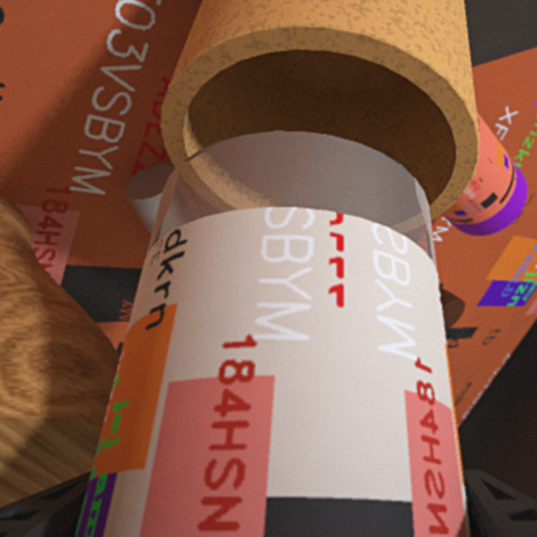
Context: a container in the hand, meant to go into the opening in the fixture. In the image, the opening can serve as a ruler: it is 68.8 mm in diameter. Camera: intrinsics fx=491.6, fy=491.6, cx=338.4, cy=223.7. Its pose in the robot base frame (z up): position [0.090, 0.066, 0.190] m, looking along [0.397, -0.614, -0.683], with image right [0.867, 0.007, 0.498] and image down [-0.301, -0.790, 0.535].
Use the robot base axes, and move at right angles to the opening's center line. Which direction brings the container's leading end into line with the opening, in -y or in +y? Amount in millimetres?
4 mm +y

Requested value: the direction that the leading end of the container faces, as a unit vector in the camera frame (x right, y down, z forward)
[0.00, -0.83, 0.56]

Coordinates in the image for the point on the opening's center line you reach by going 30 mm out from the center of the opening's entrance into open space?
(306, 265)

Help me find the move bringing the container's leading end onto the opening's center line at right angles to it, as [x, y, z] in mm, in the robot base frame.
[2.7, 3.7, 3.3]

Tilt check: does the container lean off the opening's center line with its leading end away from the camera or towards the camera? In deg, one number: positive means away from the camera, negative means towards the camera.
1

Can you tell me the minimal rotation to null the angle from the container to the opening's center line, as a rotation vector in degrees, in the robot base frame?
[1, -4, -1]

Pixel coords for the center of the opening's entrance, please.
(319, 163)

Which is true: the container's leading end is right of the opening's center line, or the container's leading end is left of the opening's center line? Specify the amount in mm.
3 mm left

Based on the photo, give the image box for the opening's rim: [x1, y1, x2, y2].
[183, 49, 454, 235]

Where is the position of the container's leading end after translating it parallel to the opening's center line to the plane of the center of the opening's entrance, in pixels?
(304, 172)

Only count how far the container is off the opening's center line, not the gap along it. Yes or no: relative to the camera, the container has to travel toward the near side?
Yes

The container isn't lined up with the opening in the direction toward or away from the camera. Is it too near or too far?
Too far

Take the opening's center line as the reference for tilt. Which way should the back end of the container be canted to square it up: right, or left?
It should be canted left.

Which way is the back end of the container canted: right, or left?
It's canted right.

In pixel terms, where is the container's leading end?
(297, 217)

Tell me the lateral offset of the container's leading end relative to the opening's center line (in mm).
6
